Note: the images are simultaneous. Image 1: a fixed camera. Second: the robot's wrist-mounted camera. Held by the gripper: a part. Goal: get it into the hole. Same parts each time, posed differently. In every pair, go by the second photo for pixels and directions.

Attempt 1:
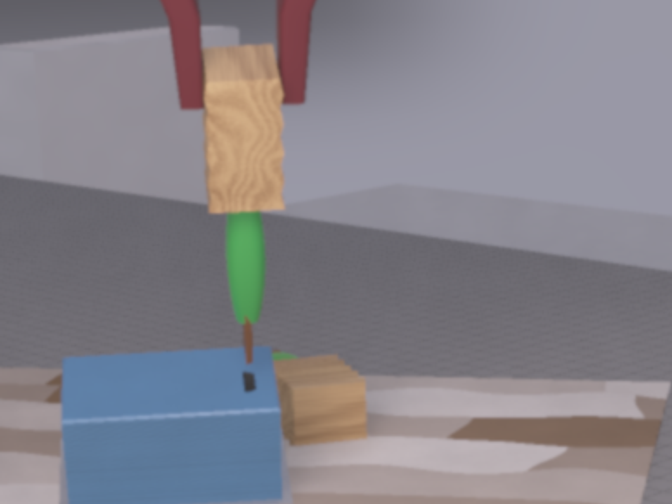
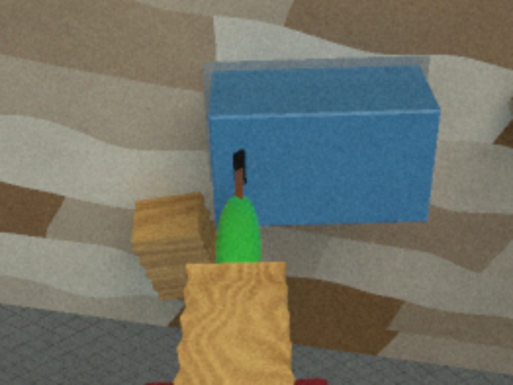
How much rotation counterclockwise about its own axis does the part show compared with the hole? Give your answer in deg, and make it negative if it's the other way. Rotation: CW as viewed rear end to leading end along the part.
0.0
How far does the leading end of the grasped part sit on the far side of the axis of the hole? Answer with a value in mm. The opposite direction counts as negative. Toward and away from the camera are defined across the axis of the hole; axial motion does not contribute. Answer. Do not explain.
0.0
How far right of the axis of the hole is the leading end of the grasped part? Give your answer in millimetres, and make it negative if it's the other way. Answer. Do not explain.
0.0
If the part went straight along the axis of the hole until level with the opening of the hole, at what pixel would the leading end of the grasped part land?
x=239, y=167

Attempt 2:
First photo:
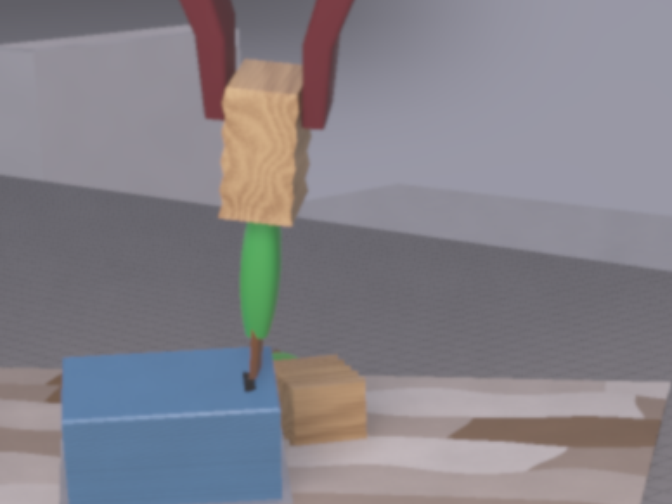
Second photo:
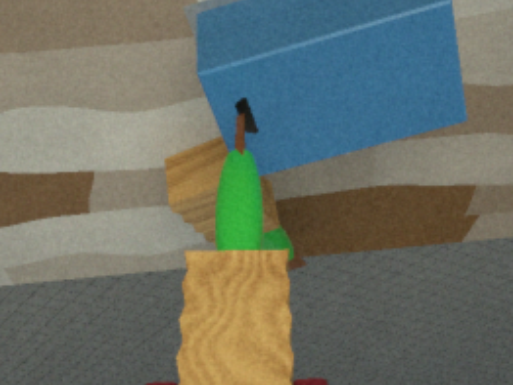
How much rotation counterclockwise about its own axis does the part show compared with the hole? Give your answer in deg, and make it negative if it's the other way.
-15.3
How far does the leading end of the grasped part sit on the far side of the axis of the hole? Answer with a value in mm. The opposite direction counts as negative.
1.8
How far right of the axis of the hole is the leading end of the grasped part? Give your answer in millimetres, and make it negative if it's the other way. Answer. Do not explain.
-1.7
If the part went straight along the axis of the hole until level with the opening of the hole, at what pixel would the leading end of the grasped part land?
x=240, y=123

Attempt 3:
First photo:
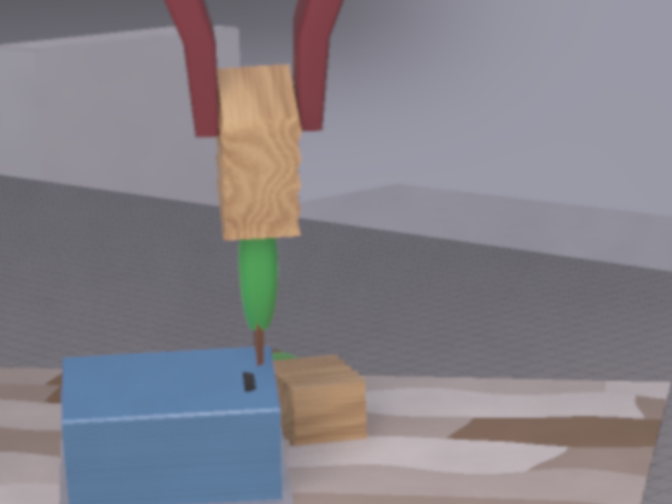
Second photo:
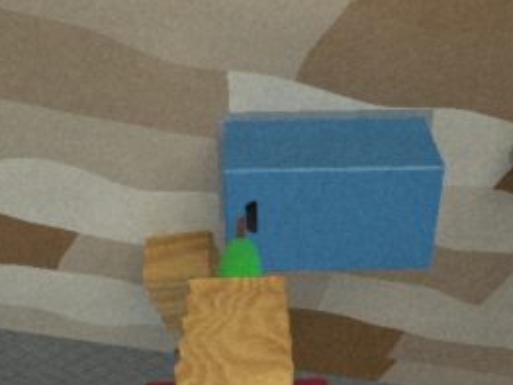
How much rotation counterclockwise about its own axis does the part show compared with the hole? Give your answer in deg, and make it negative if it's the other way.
0.8
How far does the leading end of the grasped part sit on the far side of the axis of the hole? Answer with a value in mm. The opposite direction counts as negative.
-1.4
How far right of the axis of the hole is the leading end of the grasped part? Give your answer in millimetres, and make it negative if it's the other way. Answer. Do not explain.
-2.9
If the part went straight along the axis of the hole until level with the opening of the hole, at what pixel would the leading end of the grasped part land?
x=241, y=213

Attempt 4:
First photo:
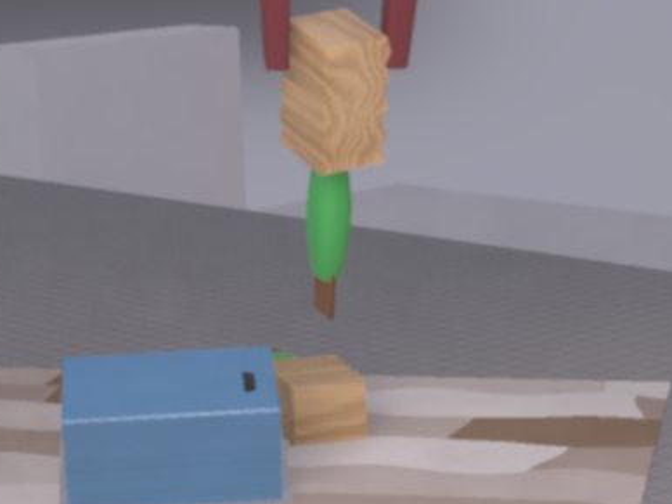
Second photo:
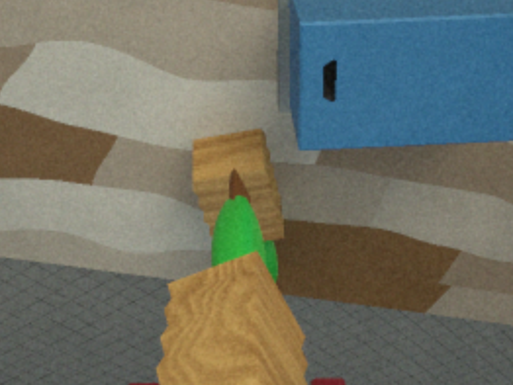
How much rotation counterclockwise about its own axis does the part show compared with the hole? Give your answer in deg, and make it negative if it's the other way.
22.7
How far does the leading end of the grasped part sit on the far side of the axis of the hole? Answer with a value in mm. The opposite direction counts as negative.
21.3
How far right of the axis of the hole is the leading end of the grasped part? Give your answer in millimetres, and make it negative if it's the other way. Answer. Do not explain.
-27.7
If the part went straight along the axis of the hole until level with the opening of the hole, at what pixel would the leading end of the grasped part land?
x=238, y=170

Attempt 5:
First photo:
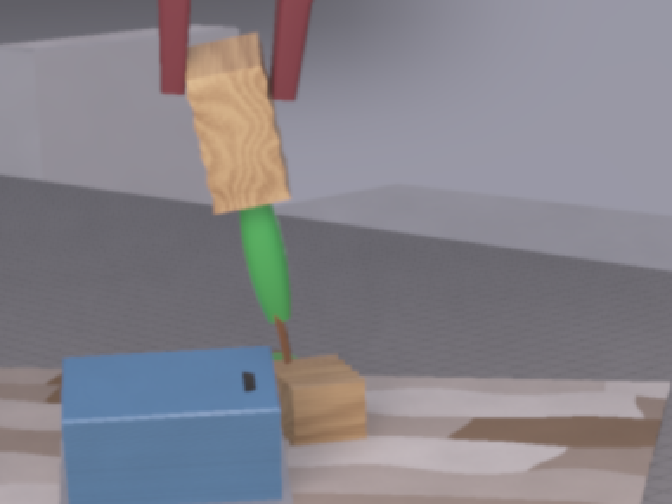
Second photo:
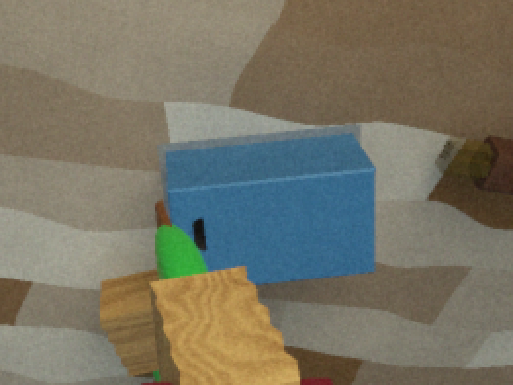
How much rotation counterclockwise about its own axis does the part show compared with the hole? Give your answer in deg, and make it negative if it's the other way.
-1.8
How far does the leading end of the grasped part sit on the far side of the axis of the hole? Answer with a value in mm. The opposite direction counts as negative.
-15.5
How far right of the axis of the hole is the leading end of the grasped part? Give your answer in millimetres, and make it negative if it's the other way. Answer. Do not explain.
-11.0
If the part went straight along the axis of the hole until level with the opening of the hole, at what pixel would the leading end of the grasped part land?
x=159, y=189

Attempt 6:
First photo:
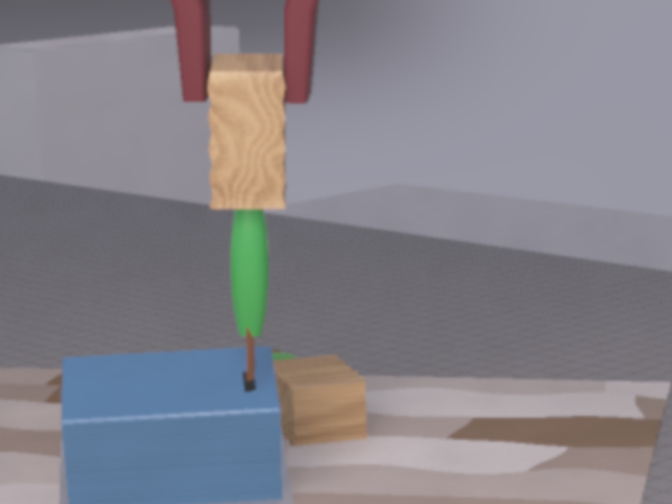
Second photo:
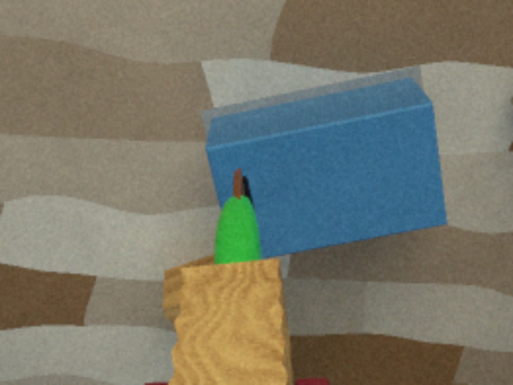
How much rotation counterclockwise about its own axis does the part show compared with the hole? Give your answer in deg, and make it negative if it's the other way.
-5.2
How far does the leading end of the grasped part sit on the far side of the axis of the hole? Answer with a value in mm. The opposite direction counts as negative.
-5.7
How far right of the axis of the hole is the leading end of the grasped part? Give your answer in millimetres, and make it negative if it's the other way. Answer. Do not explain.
-1.8
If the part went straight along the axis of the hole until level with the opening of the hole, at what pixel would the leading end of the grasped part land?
x=239, y=176
